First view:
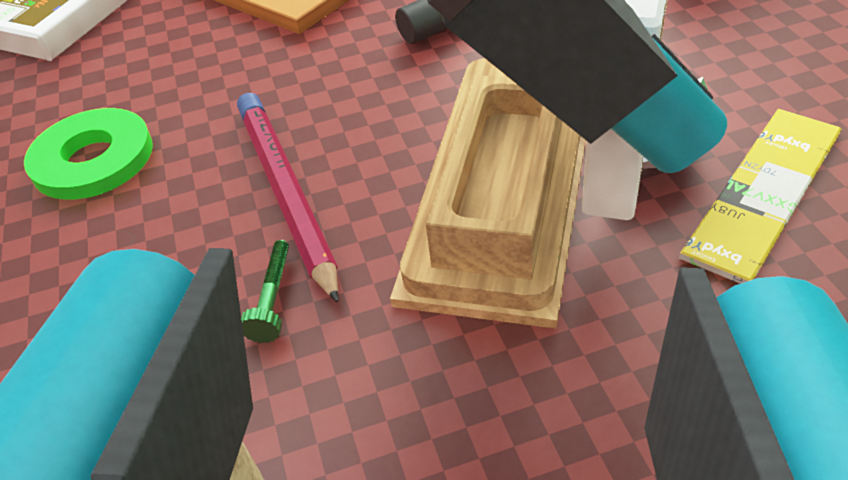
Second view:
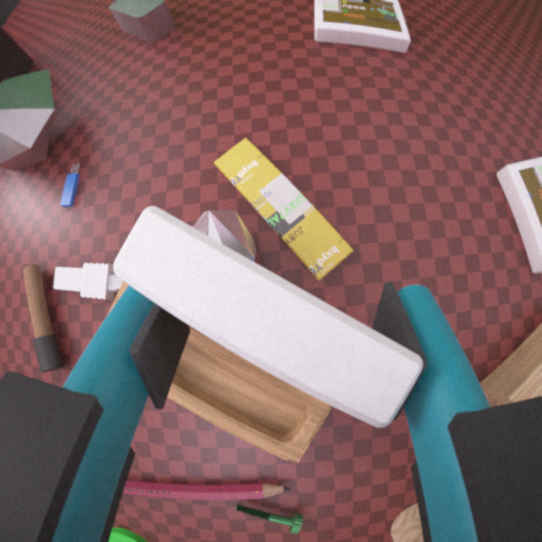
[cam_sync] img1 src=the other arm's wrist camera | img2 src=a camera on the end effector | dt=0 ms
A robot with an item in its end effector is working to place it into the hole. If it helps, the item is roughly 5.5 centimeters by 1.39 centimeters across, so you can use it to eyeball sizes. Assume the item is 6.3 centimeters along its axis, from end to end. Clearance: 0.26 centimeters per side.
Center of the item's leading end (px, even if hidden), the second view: [273, 311]
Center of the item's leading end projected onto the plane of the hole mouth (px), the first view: [618, 156]
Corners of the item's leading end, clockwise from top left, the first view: [611, 92], [648, 95], [627, 219], [586, 214]
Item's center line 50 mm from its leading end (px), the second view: [267, 316]
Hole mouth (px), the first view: [500, 146]
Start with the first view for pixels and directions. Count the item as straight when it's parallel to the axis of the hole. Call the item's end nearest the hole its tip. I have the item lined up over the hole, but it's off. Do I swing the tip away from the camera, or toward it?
Toward the camera.
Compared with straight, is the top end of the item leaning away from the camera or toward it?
Toward
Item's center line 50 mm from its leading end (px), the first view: [636, 0]
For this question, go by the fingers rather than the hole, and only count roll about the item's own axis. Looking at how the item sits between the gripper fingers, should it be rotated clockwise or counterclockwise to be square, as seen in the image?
Counterclockwise
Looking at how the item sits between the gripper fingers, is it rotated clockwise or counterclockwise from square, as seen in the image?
Clockwise
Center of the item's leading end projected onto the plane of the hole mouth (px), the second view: [273, 311]
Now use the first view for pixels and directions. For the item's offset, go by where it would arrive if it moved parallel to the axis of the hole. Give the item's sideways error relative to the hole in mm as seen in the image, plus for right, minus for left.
+35 mm
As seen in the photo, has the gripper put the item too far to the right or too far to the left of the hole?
It has put it too far to the right.
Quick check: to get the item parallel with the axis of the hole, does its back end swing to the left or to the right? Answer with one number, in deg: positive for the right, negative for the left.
0
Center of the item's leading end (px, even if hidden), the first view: [619, 151]
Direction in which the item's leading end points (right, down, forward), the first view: [0.10, 0.65, 0.75]
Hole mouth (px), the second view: [230, 392]
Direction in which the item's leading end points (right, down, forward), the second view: [0.03, 0.11, 0.99]
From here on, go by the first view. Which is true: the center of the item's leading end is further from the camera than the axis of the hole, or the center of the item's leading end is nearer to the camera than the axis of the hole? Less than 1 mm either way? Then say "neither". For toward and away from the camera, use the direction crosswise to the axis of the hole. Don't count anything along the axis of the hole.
Nearer
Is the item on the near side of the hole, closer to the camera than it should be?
Yes
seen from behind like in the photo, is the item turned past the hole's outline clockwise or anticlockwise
clockwise
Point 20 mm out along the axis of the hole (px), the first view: [498, 91]
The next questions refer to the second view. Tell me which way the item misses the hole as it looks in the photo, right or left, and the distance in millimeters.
Right, 16 millimeters
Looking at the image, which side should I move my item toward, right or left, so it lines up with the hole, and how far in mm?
Left, 16 mm
